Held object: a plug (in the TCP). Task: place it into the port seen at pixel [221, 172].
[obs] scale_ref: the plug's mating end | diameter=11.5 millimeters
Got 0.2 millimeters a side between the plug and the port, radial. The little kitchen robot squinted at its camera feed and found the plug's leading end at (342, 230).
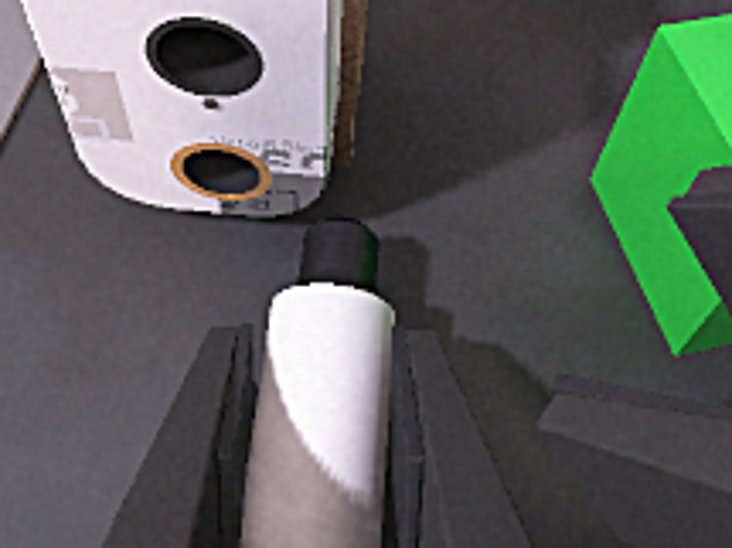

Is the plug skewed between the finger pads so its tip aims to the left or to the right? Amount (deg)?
Right, 5.4°

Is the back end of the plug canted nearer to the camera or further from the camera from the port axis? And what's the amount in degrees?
0.0°

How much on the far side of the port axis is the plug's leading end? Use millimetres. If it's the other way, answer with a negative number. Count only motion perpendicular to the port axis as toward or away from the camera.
6

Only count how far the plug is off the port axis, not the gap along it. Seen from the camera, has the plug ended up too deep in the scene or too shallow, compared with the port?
Too deep

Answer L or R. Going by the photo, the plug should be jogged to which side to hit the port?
L

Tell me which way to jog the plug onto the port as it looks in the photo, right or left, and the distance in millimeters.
Left, 19 millimeters
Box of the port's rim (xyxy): [181, 149, 260, 194]
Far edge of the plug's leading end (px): (339, 243)
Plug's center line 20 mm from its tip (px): (329, 352)
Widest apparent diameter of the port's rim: 80 px
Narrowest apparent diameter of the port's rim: 43 px
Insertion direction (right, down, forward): [0.11, -0.81, 0.57]
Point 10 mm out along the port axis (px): (209, 230)
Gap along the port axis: 3 mm
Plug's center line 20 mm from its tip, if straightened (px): (329, 352)
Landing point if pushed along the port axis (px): (344, 213)
